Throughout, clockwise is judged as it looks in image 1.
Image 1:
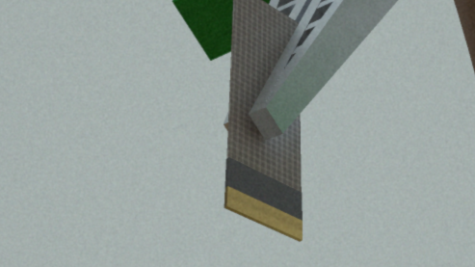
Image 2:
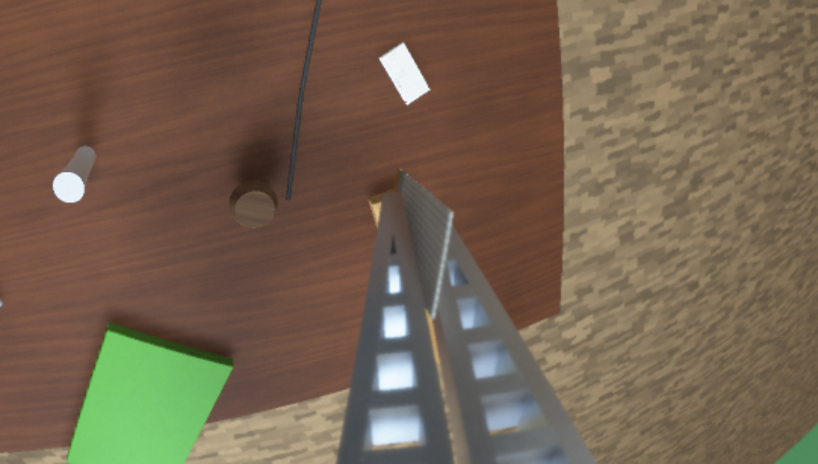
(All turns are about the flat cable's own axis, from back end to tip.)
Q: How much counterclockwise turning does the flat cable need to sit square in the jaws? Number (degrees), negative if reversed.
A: -13
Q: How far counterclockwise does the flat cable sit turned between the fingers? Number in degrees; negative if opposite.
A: 13
